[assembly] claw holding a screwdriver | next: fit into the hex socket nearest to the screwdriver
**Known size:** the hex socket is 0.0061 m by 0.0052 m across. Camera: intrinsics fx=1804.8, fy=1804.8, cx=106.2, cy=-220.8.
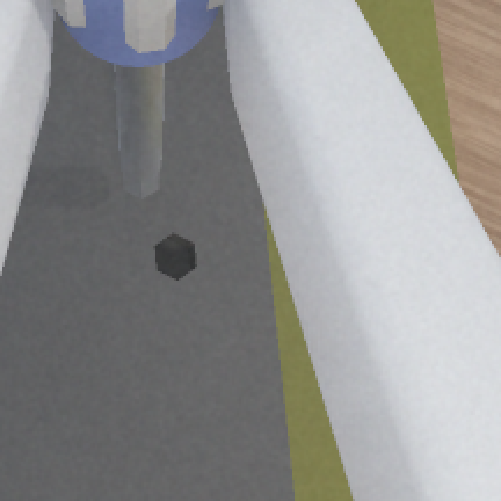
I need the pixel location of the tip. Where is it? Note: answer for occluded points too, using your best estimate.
[140, 180]
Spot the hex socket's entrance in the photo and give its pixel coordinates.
[175, 256]
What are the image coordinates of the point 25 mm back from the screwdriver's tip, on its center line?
[140, 130]
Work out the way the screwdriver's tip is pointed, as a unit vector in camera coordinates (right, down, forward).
[0.02, 0.43, 0.90]
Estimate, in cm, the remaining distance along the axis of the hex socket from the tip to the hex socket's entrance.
Can't tell exactly from nearly end-on: roughly 0 to 2.2 cm. A look from the side would help.
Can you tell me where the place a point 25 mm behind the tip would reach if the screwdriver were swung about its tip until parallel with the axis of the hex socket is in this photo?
[164, 147]
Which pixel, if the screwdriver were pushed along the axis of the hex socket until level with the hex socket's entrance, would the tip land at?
[135, 186]
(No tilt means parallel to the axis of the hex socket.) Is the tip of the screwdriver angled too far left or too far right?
Too far right
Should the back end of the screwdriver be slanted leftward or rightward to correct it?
It should be slanted rightward.
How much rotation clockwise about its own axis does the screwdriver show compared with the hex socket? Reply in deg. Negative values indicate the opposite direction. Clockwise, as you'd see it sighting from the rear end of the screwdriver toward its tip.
4
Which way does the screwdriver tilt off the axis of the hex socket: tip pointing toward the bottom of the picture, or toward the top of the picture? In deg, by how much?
4° down
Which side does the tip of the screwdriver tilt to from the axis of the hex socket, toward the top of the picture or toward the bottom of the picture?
down
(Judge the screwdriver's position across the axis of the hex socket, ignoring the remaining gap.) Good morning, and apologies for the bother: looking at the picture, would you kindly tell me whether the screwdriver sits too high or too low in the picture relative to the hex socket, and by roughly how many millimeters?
Too high, by 9 mm
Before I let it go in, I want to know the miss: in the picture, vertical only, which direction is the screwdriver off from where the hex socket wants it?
Up
